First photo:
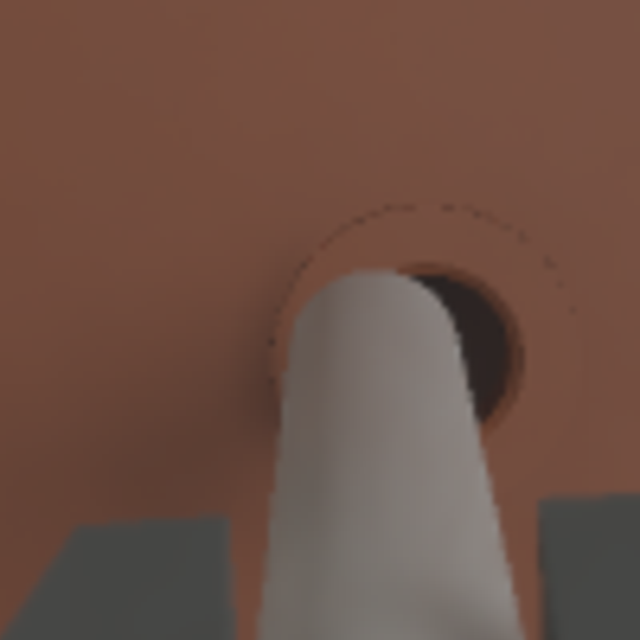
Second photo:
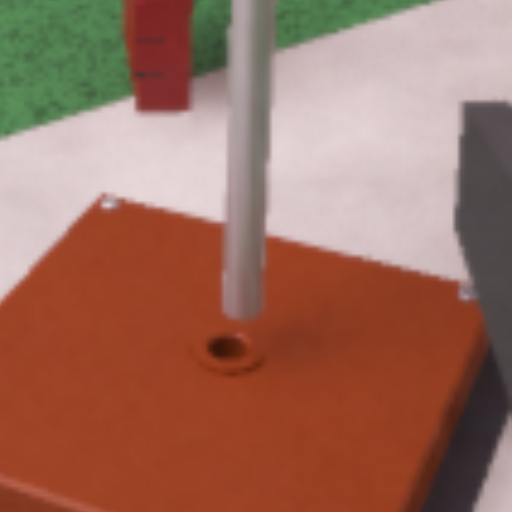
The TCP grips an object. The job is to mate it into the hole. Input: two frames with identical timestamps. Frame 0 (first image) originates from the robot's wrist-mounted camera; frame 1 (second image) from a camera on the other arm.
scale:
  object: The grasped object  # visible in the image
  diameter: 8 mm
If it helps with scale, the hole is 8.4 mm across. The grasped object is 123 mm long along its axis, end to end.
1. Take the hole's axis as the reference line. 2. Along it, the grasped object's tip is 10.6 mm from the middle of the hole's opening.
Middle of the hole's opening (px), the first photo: (427, 360)
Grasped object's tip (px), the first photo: (373, 355)
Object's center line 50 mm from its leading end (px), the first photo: (382, 504)
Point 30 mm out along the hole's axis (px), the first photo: (439, 408)
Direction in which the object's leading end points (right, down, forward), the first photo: [0.03, -0.15, 0.99]
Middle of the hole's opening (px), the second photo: (228, 346)
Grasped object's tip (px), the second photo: (242, 308)
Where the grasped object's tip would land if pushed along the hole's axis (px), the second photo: (241, 350)
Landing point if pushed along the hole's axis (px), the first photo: (372, 341)
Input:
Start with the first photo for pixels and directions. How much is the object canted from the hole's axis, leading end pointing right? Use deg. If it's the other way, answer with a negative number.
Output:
0
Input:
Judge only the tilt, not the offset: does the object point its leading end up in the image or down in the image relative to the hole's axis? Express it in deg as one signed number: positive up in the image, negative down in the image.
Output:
+2
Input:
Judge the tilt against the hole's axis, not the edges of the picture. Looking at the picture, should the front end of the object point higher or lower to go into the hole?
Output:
lower
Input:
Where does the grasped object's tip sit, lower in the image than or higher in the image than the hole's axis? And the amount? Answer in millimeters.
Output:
Higher, 1 mm
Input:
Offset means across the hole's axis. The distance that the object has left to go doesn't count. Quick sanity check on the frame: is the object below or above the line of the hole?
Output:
Above
